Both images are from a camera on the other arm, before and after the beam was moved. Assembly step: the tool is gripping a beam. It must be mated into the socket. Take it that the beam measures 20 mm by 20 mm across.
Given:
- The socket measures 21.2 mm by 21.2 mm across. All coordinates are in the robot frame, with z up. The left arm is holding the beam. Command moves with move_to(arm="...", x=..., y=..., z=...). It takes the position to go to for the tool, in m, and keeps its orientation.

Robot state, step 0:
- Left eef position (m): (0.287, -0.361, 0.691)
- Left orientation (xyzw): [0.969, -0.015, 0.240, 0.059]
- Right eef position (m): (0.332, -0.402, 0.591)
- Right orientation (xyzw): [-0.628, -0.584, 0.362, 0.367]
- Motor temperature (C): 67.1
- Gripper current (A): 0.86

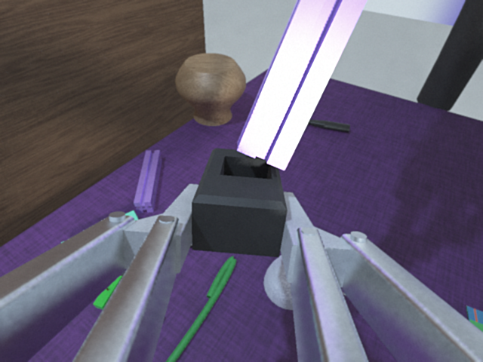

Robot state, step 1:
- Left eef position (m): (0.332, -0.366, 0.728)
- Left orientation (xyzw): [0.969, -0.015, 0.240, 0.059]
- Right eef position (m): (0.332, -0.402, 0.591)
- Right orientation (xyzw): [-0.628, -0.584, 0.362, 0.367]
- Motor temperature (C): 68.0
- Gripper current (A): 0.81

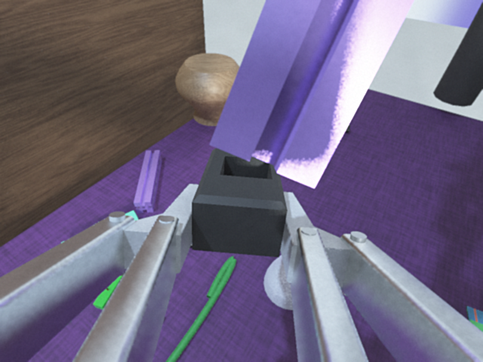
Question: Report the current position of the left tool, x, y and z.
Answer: (0.332, -0.366, 0.728)
